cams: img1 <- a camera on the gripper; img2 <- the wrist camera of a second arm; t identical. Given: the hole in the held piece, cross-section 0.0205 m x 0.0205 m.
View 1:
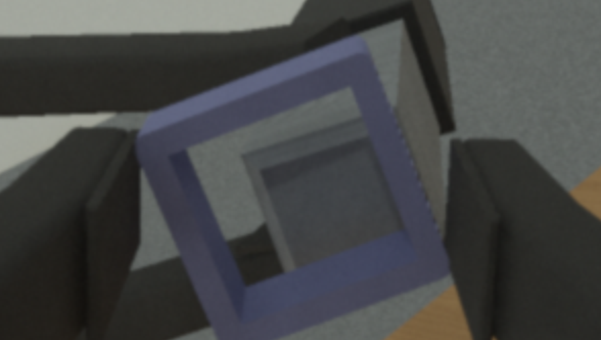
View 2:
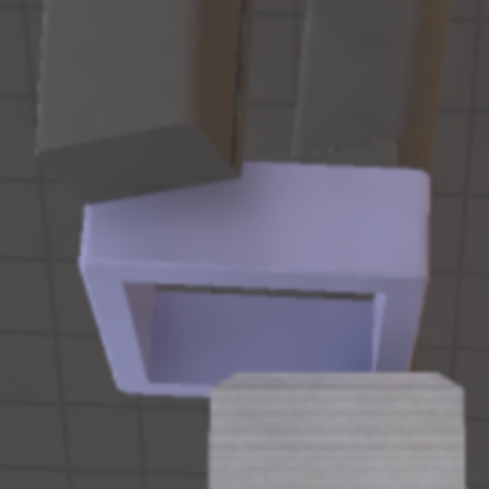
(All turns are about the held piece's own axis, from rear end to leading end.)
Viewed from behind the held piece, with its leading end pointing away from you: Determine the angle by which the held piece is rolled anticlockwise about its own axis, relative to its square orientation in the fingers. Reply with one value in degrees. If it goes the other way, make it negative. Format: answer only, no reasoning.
+23
